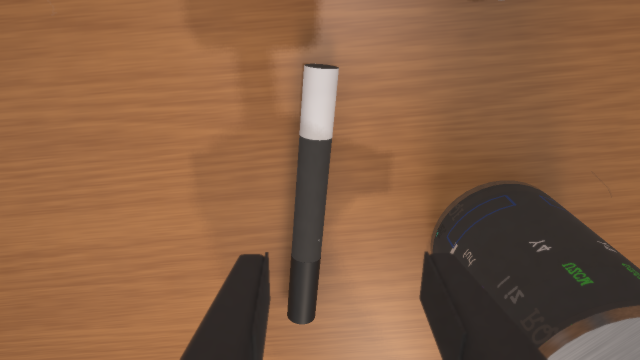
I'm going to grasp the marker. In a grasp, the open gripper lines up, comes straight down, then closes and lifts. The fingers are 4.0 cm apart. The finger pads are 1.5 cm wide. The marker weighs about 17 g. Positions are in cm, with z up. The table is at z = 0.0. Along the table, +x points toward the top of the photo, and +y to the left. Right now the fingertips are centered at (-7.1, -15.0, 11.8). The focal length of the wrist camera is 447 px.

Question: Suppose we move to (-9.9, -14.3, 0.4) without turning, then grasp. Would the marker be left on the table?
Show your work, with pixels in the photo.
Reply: Open fingertips: (275, 195) and (352, 195)
Their height above the table: 0.4 cm
Way in: clear.
The fingers overlap it by 1.2 cm from their tips.
Width at the pads: 1.6 cm
Once gripped, the pads press on it head-on.
Weight: about 17 g
Center of mass: (310, 205), 0.4 cm horizontally from the middle of where it's gripped
The pads can hold that.
Answer: No.
